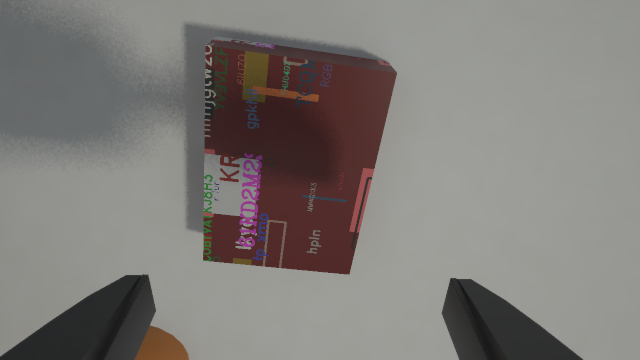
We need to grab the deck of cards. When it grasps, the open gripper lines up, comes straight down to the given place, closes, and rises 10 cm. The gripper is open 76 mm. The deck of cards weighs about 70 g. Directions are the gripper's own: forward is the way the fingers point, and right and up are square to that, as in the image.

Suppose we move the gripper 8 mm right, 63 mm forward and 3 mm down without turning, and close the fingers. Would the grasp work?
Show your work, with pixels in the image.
Open fingertips: (228, 182) and (416, 186)
Their height above the table: 4 mm
Way in: a finger hits the deck of cards at (218, 184).
Answer: No

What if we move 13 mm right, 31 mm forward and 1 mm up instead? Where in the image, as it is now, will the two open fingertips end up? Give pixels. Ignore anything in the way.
(226, 222) and (458, 226)

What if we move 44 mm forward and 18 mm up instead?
(190, 156) and (415, 161)

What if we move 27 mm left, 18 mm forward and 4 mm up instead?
(78, 235) and (341, 239)

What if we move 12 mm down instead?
(159, 324) and (437, 326)
